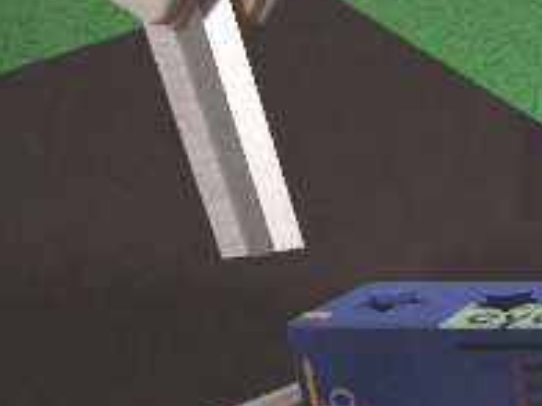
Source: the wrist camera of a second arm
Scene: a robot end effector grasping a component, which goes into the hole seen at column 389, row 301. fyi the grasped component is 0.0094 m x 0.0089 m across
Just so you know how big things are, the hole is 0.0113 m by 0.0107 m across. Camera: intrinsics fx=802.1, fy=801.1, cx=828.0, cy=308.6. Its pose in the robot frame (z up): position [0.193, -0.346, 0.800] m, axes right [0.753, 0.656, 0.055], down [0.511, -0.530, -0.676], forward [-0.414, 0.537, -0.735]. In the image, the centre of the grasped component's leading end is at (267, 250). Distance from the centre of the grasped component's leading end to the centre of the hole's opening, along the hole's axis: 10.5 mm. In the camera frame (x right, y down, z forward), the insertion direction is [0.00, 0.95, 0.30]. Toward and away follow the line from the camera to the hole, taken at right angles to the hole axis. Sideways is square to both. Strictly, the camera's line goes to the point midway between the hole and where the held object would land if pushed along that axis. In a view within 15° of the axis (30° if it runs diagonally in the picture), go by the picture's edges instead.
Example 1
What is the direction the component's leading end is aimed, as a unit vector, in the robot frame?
[0.43, -0.28, -0.86]

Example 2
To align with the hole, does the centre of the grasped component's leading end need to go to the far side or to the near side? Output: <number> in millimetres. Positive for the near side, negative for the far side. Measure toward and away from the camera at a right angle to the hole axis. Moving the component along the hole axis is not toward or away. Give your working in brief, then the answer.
Leading end at (267, 250), hole at (389, 301)
Gap along the axis ≈ 10.5 mm
Pushed straight in, it lands at (283, 325)
Its miss has a component of 9.1 px to the near side
Scale that way ≈ 1.82 px/mm
Offset = 9.1 / 1.82 = 5.0 mm
=> -5.0

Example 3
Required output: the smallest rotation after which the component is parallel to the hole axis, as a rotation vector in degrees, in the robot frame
[-3, 4, -3]

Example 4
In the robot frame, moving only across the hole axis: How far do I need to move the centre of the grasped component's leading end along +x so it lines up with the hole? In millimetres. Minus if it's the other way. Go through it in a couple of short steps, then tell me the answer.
Move right ≈ 13.2 mm, along [0.34, 0.91, -0.22]
Move to the far side ≈ 5.0 mm, along [-0.87, 0.21, -0.45]
x: 13.2 × 0.34 + 5.0 × -0.87 = 0.1 mm
=> 0.1

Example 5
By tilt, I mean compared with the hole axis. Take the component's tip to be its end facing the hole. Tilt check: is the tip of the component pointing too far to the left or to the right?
right

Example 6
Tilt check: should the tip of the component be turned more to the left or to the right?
left
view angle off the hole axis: 75°
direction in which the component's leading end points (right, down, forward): [0.10, 0.95, 0.30]
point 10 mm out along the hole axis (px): (378, 235)
